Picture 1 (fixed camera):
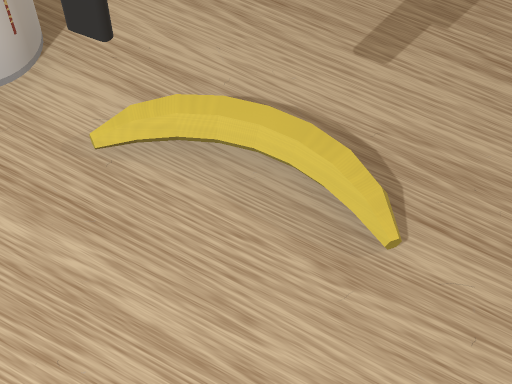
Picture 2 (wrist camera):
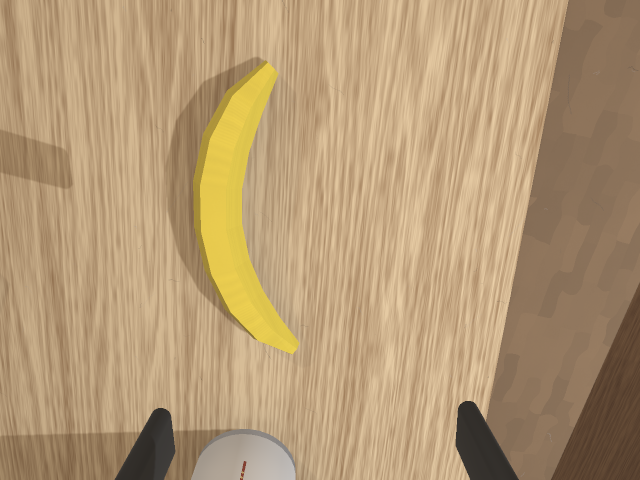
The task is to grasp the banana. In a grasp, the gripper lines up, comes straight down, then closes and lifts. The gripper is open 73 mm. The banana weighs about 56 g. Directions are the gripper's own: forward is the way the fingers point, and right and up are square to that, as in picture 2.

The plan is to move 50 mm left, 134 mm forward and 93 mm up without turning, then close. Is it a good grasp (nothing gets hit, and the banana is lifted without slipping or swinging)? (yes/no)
no

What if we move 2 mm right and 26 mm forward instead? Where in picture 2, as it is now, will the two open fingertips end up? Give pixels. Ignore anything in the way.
(206, 374) and (436, 369)

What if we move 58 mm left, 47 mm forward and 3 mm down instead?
(55, 355) and (255, 350)

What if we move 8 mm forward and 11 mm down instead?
(187, 443) and (444, 437)

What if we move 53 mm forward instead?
(218, 335) and (412, 330)
